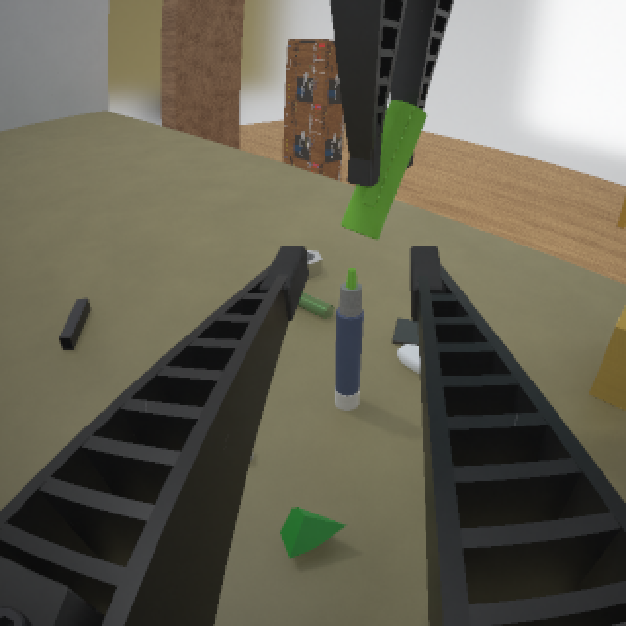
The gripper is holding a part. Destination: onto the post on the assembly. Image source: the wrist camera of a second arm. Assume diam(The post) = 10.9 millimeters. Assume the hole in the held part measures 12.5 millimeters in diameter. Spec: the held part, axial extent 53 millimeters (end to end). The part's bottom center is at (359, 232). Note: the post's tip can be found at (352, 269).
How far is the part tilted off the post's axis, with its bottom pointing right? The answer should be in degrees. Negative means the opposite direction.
-18
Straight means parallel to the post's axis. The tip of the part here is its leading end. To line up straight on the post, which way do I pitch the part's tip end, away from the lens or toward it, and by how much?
Away from the lens, 20°
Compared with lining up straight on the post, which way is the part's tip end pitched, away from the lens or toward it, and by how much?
Toward the lens, 20°
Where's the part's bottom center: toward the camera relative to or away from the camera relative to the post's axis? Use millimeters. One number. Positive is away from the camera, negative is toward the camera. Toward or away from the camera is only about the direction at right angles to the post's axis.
-17.8
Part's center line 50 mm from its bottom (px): (406, 115)
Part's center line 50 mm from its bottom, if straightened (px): (368, 104)
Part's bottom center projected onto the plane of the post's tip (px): (356, 289)
